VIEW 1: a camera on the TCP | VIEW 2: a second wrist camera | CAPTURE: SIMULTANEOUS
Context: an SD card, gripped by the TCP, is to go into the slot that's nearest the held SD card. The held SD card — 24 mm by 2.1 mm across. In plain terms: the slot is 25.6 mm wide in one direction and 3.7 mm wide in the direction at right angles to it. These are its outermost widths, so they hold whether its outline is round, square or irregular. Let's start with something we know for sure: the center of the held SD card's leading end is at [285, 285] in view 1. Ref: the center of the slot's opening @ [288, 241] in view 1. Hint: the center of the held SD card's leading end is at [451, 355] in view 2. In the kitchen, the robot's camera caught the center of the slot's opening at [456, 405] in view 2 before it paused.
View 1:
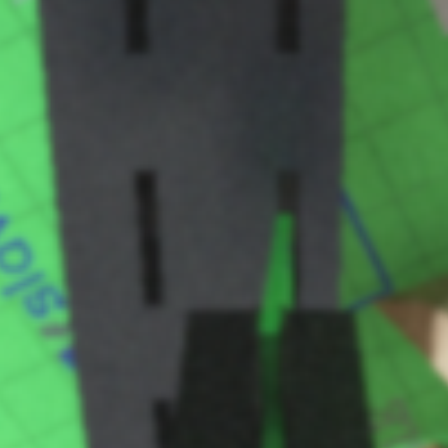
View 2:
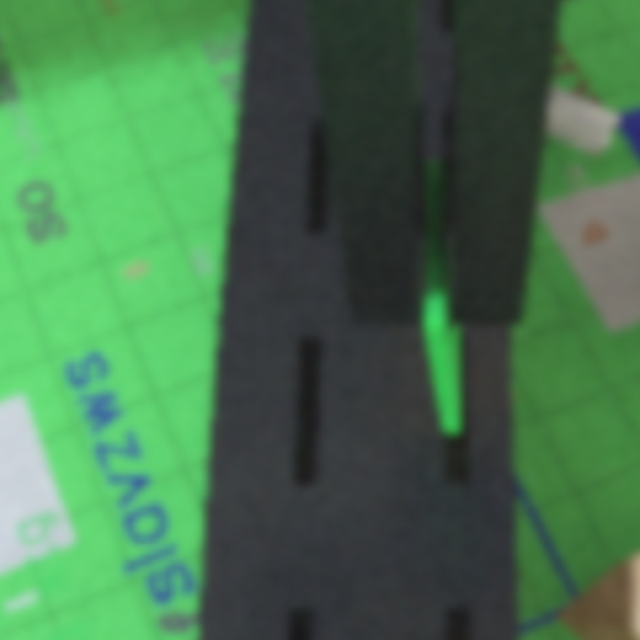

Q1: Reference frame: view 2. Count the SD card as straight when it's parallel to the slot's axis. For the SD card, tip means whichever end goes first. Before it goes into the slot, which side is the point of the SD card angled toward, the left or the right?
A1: It's angled toward the right.
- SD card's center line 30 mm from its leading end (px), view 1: [271, 401]
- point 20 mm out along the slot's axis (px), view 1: [286, 302]
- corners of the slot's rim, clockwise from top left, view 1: [277, 171], [300, 171], [299, 307], [278, 307]
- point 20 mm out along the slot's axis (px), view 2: [453, 347]
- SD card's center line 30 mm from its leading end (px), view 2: [435, 246]
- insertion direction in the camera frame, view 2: [0.04, 0.33, 0.94]
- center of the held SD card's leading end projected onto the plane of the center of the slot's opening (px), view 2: [454, 401]
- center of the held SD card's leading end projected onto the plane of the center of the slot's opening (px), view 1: [286, 238]
